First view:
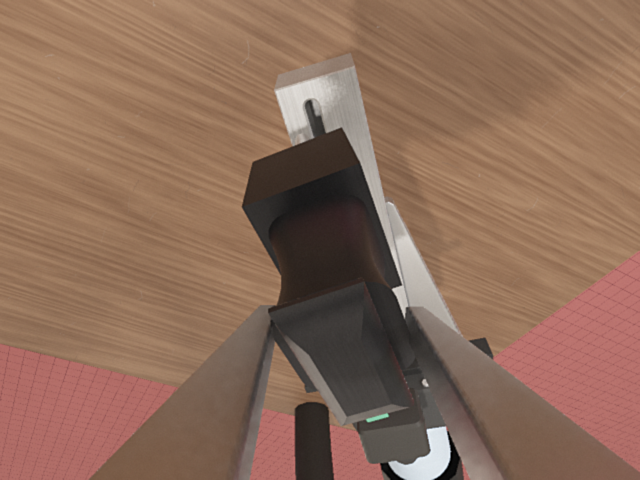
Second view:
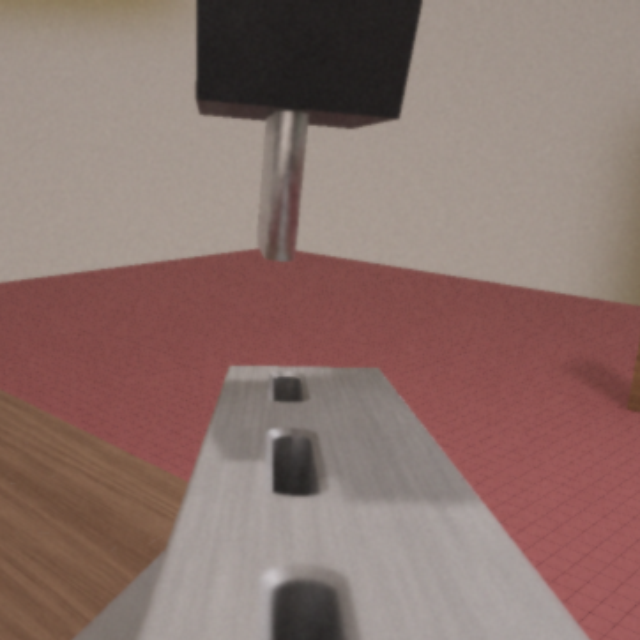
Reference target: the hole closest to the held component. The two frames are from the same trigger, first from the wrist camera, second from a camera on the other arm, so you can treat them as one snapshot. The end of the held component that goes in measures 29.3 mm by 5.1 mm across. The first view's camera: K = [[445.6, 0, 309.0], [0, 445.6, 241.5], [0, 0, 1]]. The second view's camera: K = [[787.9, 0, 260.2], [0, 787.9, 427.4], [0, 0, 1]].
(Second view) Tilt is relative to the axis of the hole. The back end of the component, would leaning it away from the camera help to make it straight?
Yes
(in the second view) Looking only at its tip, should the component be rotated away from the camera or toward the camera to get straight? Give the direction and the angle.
Toward the camera, 5°
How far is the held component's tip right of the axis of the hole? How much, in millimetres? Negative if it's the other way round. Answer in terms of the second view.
-3.1
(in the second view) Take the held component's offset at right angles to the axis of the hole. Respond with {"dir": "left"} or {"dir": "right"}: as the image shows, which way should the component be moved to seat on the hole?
{"dir": "right"}
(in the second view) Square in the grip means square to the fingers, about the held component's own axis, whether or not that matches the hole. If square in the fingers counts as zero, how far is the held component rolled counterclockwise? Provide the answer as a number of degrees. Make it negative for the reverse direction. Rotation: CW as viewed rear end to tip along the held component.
+21
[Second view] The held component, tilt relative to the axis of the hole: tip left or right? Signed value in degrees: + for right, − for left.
-4
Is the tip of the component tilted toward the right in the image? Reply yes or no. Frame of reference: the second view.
no
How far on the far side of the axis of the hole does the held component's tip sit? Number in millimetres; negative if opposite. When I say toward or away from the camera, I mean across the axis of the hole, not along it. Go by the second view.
-2.4
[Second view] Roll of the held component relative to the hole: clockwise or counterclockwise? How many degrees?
5 deg counterclockwise
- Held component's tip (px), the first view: [313, 166]
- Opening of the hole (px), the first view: [319, 134]
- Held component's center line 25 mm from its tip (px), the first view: [320, 201]
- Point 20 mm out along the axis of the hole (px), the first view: [319, 153]
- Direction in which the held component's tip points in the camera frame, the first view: [-0.08, -0.61, 0.79]
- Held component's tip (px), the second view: [274, 251]
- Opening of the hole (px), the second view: [287, 385]
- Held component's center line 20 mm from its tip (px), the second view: [284, 133]
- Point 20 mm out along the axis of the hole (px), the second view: [290, 278]
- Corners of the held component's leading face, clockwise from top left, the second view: [256, 243], [281, 245], [295, 262], [265, 259]
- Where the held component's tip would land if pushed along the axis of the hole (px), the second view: [271, 387]
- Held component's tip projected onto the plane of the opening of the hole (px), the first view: [313, 141]
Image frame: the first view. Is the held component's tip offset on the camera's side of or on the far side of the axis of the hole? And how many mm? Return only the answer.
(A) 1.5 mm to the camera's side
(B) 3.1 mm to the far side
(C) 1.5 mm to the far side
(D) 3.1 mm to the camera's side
B
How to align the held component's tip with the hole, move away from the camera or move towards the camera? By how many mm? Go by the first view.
3.1 mm towards
